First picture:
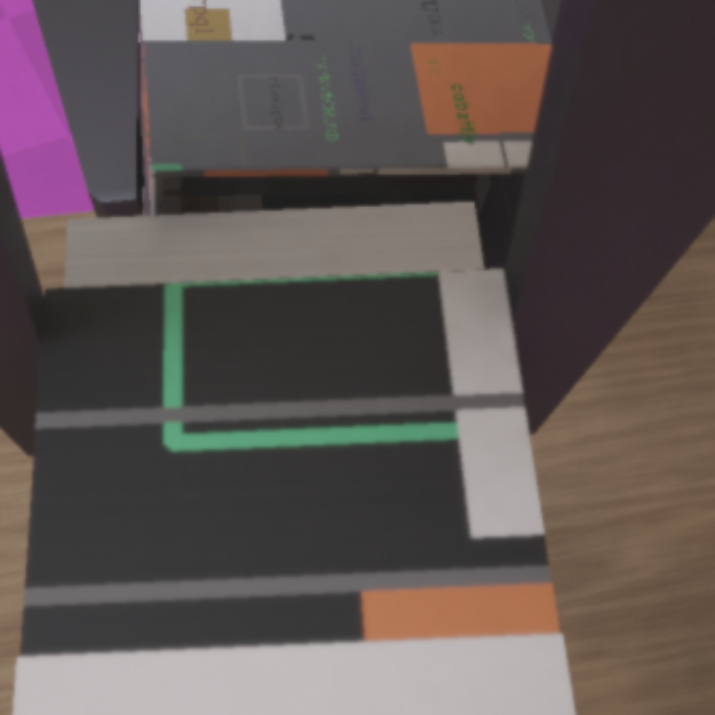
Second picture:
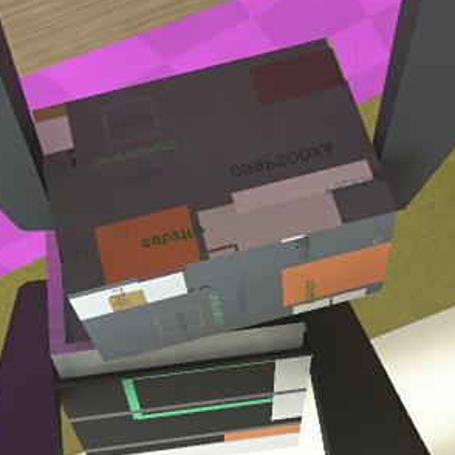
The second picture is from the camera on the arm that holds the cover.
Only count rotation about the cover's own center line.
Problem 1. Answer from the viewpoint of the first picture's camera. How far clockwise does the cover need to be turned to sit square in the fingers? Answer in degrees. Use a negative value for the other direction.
-11
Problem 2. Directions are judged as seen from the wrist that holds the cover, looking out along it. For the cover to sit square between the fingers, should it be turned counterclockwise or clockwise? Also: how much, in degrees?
Clockwise, 11°
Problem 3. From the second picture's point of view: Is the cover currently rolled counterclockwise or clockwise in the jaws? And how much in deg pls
Counterclockwise, 11°
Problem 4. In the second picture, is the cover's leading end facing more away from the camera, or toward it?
Away
